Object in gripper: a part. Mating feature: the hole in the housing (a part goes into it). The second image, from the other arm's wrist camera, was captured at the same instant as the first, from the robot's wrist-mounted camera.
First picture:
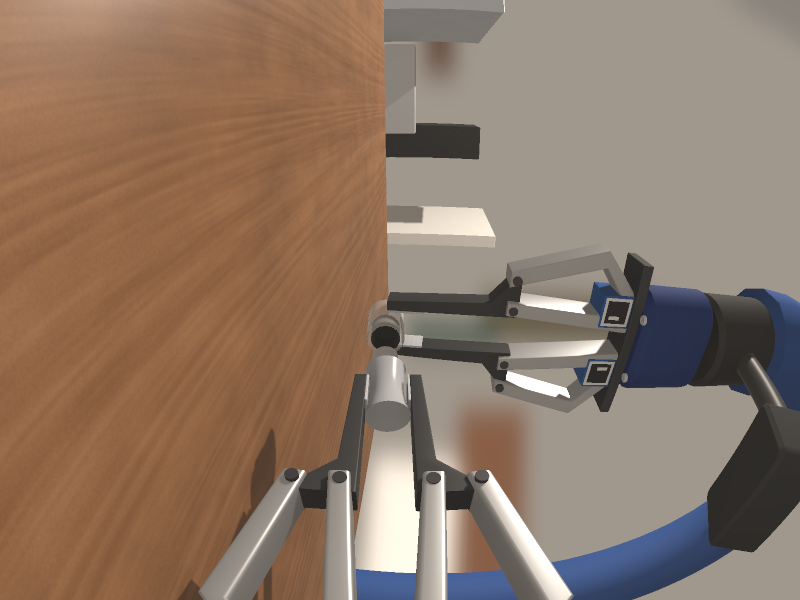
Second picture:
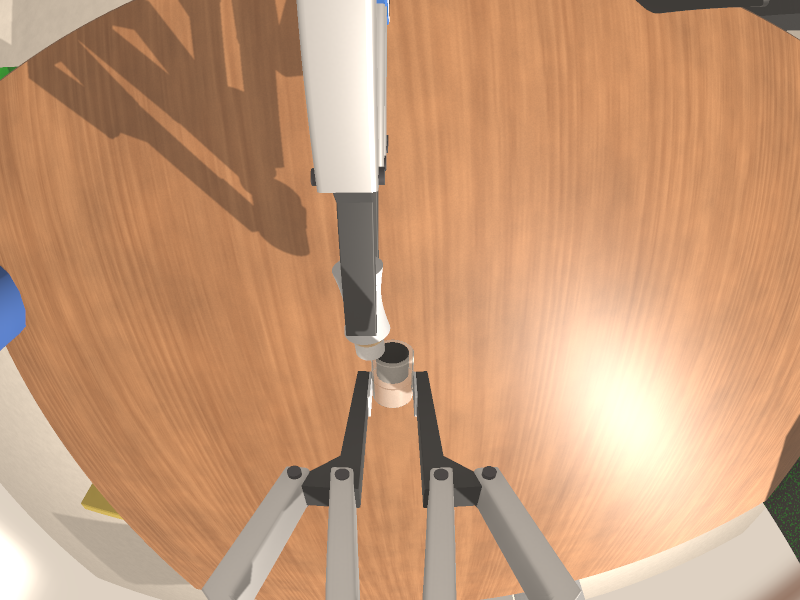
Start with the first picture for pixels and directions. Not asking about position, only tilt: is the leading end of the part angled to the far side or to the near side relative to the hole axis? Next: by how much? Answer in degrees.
near side, 5°

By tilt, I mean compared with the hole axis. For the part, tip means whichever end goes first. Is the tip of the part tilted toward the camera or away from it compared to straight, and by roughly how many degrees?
Toward the camera, 5°
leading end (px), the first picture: [385, 355]
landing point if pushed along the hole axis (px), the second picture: [370, 352]
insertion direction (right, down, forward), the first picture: [-0.01, -0.41, 0.91]
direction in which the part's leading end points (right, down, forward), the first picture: [-0.05, -0.49, 0.87]
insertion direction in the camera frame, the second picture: [0.00, 0.85, 0.53]

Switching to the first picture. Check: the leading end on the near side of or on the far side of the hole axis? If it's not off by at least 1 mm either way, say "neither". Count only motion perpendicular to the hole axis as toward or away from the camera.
far side

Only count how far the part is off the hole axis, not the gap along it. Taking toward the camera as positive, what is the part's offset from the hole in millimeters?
-9.0 mm
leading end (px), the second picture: [370, 350]
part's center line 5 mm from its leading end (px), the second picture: [369, 341]
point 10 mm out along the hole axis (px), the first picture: [385, 350]
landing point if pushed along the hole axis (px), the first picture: [385, 355]
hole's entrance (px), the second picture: [392, 352]
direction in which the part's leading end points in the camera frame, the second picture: [0.08, 0.82, 0.56]
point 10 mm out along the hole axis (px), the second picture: [392, 333]

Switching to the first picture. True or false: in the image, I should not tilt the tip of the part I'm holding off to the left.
True

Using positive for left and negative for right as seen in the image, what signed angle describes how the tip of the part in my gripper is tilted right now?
3°
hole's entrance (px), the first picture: [385, 338]

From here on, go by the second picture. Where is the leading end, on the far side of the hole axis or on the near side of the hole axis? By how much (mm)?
far side, 0.6 mm
